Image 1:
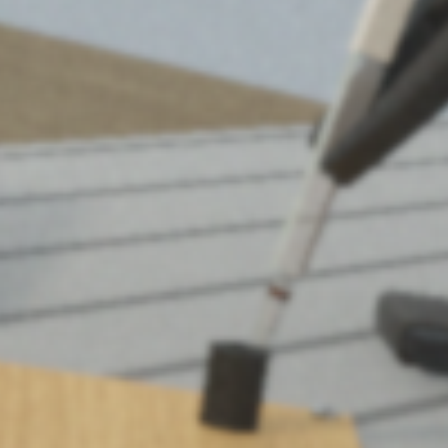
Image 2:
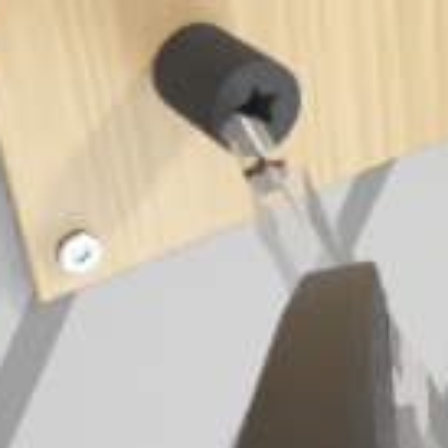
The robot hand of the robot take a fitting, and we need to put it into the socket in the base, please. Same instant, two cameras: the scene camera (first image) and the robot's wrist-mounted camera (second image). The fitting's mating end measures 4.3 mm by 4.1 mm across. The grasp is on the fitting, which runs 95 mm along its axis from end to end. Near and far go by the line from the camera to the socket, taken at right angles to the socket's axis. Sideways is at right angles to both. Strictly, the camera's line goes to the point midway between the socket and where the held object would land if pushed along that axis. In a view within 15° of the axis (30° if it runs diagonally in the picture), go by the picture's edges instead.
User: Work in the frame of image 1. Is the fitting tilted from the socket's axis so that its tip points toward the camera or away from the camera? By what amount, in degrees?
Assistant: toward, 10.7°
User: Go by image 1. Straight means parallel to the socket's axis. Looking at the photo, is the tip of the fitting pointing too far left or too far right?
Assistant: It's pointing too far left.
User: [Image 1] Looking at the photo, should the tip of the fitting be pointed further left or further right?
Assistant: It should be pointed further right.
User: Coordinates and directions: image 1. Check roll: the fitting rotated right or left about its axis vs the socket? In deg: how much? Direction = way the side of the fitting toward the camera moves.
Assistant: right, 4.9°
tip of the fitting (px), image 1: (259, 344)
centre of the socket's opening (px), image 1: (240, 347)
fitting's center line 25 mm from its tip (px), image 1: (310, 209)
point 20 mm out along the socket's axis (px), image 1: (258, 235)
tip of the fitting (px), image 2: (236, 122)
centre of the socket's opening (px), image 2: (257, 109)
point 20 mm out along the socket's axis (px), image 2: (367, 184)
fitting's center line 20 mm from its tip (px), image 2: (305, 245)
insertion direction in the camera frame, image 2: [-0.58, -0.37, 0.72]
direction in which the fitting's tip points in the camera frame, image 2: [-0.40, -0.57, 0.72]
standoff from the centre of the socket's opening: 1.1 mm
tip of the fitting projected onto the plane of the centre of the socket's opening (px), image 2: (231, 118)
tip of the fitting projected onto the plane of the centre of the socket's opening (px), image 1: (258, 350)
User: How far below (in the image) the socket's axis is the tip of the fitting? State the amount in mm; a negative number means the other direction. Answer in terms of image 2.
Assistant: 2.4
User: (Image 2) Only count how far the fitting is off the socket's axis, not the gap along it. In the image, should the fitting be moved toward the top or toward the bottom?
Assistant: Top
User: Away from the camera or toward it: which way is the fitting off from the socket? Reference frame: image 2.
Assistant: toward
